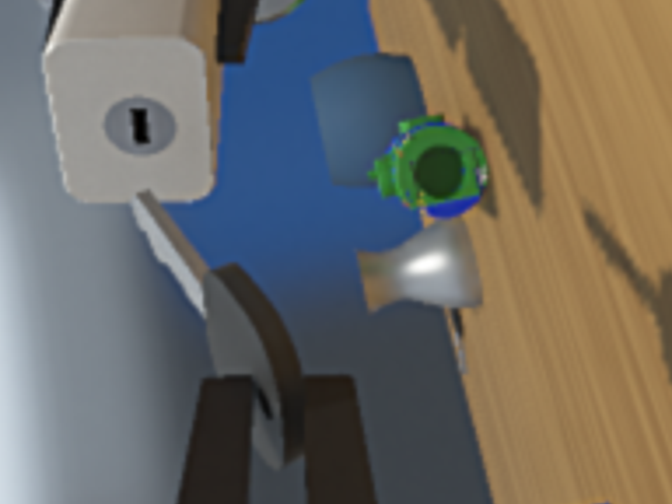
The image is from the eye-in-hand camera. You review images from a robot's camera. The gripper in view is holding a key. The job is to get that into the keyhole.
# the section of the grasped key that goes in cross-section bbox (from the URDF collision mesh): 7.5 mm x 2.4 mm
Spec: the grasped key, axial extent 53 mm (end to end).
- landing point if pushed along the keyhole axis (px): (155, 109)
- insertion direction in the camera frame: [-0.04, -0.52, 0.85]
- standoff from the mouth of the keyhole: 26.6 mm
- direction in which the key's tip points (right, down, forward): [-0.48, -0.34, 0.81]
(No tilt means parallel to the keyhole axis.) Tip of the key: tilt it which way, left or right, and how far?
24° to the right
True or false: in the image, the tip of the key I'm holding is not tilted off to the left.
False
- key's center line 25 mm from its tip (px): (199, 287)
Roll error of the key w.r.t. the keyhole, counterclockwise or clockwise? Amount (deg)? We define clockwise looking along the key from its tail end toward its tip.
1° counterclockwise
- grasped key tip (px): (139, 203)
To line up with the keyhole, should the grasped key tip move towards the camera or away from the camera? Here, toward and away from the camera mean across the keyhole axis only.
away
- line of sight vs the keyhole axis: 36°
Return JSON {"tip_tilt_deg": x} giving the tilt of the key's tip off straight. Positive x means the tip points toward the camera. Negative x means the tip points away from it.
{"tip_tilt_deg": -15}
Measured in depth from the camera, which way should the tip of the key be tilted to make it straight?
Toward the camera
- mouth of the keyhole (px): (140, 126)
